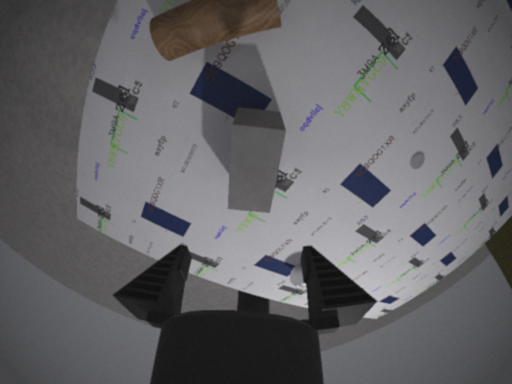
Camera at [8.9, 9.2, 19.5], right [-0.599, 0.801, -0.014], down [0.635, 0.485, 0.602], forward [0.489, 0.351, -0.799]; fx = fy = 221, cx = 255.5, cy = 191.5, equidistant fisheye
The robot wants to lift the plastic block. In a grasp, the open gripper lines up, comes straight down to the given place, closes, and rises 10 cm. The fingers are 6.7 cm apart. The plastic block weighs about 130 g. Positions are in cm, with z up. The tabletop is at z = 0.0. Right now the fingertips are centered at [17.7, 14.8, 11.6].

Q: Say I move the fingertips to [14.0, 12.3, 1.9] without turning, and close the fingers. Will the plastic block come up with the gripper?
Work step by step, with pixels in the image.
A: Open fingertips: [212, 122] and [292, 121]
Their height above the table: 1.9 cm
Way in: clear.
The fingers overlap it by 2.8 cm from their tips.
Width at the pads: 3.8 cm
Once gripped, the pads press on it head-on.
Weight: about 130 g
Center of mass: [254, 159], 3.6 cm horizontally from the middle of where it's gripped
The pads can hold that.
Answer: Yes
